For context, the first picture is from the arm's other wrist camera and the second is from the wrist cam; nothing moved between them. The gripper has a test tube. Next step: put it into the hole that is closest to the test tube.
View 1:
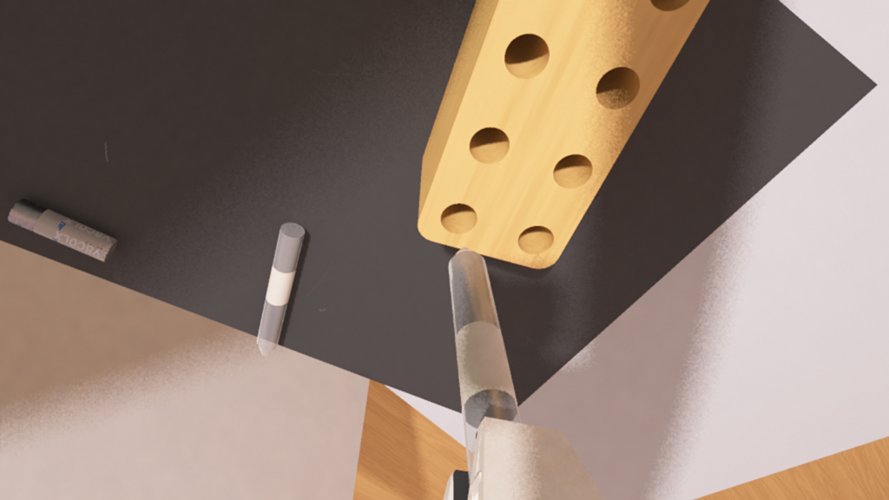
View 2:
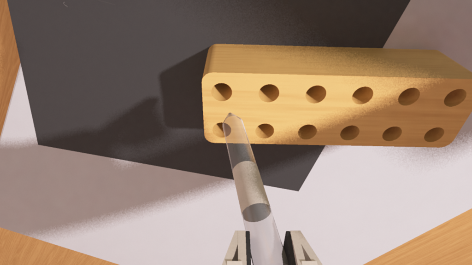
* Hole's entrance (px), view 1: (458, 218)
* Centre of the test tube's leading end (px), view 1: (464, 251)
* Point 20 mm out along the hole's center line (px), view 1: (459, 246)
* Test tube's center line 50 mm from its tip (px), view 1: (477, 331)
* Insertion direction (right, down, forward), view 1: [0.00, -0.60, 0.80]
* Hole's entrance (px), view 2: (221, 92)
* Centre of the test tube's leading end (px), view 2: (230, 114)
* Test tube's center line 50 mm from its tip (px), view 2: (243, 164)
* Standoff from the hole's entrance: 32.2 mm
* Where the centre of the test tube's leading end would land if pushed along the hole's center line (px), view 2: (230, 91)
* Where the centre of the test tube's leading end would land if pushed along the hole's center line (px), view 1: (462, 205)
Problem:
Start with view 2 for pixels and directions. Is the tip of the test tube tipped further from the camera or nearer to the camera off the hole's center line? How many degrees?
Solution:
Further, 1°
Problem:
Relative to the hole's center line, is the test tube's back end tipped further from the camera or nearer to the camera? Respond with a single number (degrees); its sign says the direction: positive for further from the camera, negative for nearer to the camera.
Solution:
-1
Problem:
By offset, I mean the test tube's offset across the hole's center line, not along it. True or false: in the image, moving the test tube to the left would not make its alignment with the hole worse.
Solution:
True
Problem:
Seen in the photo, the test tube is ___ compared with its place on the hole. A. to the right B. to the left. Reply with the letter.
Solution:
A
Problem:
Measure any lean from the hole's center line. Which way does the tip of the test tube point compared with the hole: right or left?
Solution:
Left
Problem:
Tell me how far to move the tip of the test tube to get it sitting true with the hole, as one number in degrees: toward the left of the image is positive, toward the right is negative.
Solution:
-9°
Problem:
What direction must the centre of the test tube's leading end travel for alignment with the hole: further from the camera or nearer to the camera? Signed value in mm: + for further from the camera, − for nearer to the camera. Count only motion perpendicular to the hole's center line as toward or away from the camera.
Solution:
+1.2
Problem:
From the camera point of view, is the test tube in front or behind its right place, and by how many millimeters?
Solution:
In front, 1.2 mm
